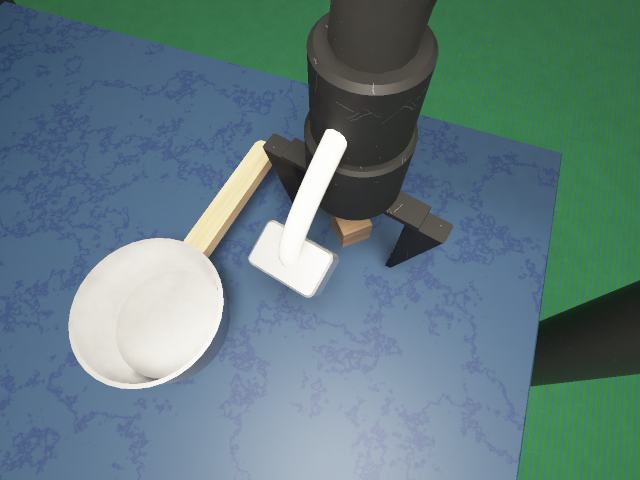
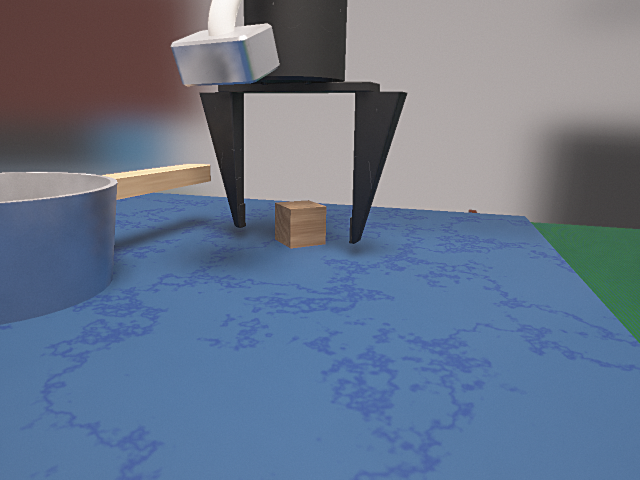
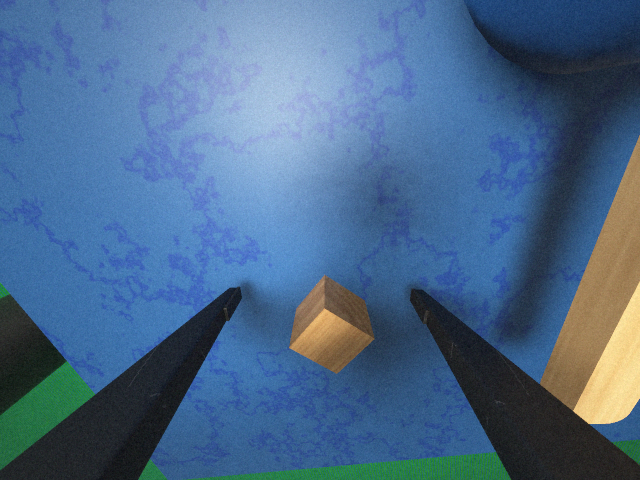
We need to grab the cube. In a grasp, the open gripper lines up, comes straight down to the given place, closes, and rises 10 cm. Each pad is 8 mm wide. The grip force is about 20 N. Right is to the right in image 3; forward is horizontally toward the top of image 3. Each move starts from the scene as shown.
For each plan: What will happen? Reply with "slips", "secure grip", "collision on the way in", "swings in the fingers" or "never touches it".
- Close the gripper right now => slips
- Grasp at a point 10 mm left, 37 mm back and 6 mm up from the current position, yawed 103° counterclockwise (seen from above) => slips
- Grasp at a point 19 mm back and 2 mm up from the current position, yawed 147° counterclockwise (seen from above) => secure grip
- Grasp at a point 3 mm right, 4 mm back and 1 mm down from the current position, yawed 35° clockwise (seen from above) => secure grip
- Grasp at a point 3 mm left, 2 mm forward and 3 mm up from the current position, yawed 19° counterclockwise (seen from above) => slips
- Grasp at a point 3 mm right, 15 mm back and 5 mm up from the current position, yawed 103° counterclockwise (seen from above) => secure grip
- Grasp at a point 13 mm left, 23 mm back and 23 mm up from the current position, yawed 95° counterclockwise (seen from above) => never touches it
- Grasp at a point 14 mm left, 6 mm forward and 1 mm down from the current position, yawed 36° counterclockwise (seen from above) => never touches it
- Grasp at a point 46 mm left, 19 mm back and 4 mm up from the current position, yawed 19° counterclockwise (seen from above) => collision on the way in
